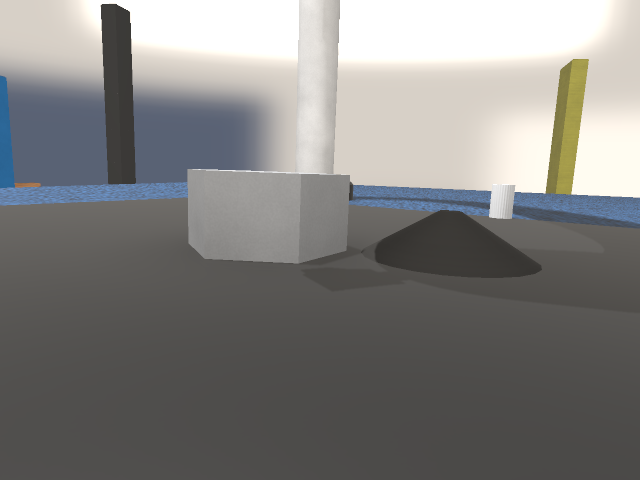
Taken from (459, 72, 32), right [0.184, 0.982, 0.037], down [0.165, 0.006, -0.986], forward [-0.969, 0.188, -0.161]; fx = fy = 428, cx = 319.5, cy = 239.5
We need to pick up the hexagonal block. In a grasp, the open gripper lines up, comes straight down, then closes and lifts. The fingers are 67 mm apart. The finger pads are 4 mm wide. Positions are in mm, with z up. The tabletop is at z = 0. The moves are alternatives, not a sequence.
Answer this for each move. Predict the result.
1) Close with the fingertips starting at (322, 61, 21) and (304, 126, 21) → It slips out as the fingers close.
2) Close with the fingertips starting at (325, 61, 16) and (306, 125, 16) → A finger catches its edge, and pushes it aside.
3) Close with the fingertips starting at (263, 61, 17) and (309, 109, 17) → It's held firmly, and lifts cleanly.
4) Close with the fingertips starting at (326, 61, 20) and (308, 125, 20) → It slips out as the fingers close.
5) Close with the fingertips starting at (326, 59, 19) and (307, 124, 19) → It slips out as the fingers close.
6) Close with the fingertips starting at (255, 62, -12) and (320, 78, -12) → A finger hits the table on the way in.
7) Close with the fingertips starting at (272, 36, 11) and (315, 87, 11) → A finger hits the hexagonal block on the way in.
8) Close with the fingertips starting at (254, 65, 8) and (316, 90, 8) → A finger hits the hexagonal block on the way in.
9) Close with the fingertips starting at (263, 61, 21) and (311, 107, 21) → It's held firmly, and lifts cleanly.
